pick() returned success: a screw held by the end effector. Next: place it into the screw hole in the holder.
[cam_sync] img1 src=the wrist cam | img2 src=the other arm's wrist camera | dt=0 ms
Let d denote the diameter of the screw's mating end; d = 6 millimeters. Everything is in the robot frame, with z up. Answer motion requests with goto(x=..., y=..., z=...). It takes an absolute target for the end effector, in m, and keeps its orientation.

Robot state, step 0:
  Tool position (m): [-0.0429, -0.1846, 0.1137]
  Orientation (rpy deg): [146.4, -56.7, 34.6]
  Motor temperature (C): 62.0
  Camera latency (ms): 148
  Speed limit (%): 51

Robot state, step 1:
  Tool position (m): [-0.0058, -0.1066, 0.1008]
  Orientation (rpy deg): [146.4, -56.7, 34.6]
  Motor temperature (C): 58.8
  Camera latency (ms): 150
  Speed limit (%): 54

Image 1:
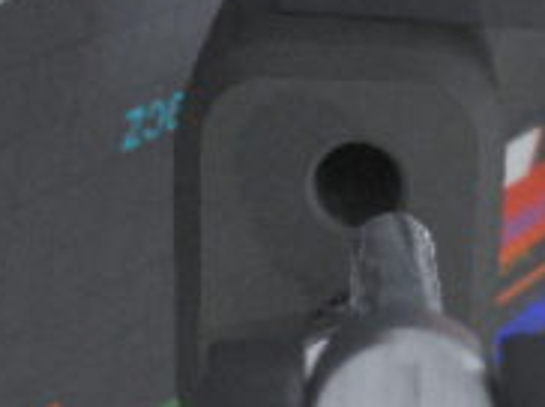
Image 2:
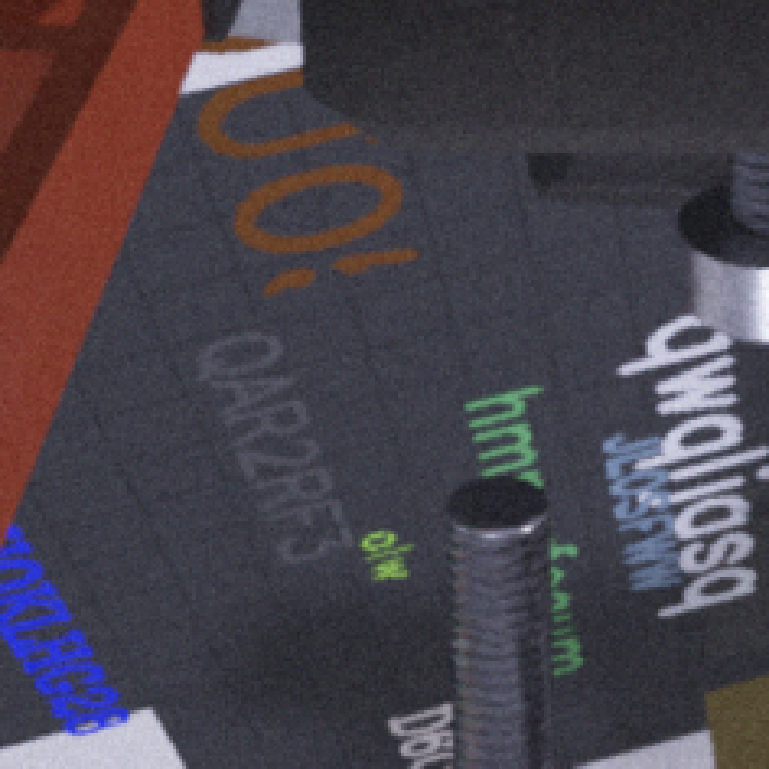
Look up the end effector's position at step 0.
[-0.0429, -0.1846, 0.1137]
